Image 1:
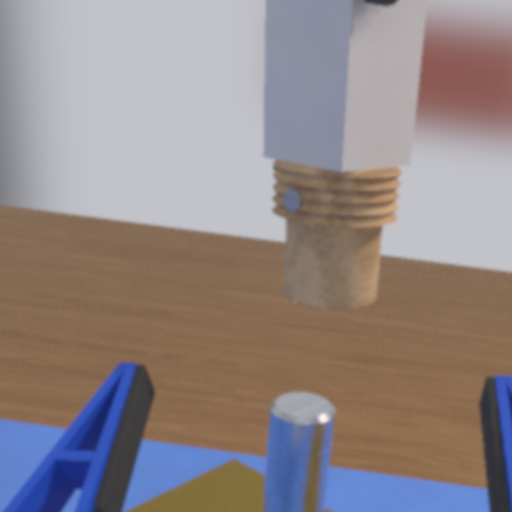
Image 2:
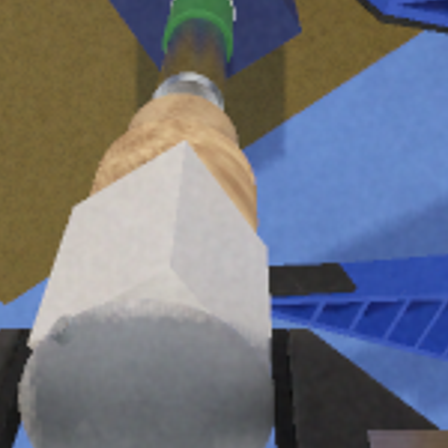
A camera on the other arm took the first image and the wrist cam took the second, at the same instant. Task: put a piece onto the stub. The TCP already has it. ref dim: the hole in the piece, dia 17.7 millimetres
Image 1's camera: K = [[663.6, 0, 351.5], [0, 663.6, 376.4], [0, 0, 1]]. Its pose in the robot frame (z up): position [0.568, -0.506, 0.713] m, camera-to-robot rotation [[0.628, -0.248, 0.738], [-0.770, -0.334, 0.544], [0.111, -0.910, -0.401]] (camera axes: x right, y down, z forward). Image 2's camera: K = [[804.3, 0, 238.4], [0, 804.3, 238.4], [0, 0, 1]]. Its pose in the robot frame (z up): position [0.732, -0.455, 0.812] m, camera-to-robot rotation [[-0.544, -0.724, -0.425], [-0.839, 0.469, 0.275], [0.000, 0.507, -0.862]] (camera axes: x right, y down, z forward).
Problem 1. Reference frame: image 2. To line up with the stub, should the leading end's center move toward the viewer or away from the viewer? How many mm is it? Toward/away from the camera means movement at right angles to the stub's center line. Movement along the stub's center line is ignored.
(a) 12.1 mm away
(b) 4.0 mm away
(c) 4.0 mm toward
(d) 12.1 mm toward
b
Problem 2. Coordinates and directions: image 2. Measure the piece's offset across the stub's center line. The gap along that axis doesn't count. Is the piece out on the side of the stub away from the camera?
No
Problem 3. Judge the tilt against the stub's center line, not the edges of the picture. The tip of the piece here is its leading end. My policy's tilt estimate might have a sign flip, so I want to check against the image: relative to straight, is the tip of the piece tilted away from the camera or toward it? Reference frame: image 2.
The tip is tilted toward the camera.
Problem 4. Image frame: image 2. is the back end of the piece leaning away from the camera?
yes
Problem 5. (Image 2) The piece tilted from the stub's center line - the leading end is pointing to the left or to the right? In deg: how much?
left, 1 degree
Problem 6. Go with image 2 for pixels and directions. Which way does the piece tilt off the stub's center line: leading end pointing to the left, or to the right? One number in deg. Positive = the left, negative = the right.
1
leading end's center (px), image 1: (330, 294)
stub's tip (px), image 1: (303, 404)
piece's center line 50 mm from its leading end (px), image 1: (344, 59)
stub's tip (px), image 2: (188, 109)
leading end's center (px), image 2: (182, 145)
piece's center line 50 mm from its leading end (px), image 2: (162, 302)
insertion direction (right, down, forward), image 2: [0.00, -0.51, 0.86]
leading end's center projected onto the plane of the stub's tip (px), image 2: (190, 92)
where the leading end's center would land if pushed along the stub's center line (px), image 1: (319, 404)
